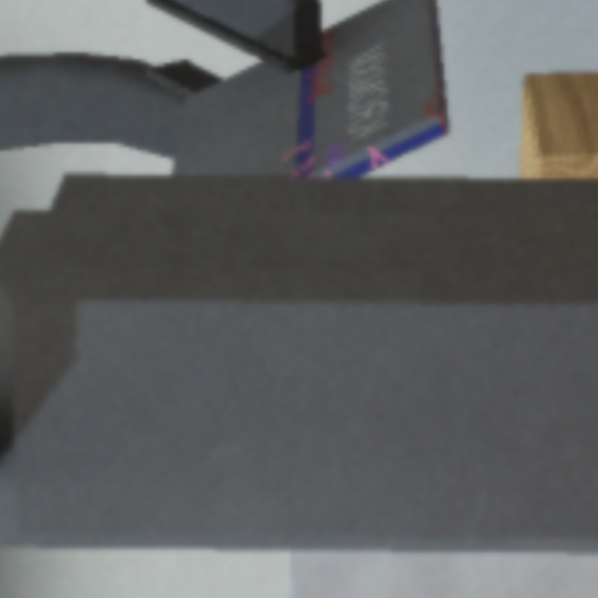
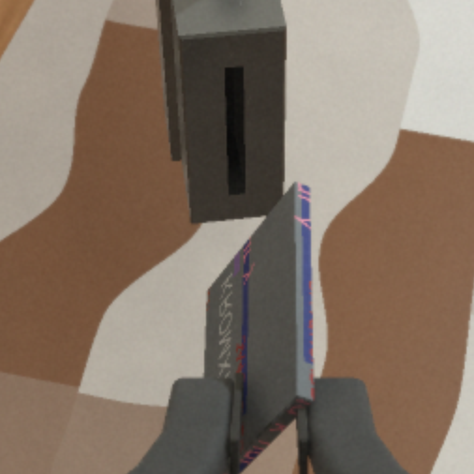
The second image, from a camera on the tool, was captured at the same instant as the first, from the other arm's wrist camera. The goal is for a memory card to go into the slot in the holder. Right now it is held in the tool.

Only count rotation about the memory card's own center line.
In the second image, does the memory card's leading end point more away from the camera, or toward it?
Away
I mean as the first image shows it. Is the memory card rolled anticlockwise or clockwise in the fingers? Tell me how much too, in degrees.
Anticlockwise, 28.4 degrees
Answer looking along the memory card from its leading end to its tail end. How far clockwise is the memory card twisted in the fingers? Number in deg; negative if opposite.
-28.4
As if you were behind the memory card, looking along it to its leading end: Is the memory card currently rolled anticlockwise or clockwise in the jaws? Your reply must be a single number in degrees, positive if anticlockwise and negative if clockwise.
-28.4
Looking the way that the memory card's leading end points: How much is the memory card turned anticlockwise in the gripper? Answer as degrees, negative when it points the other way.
-28.4
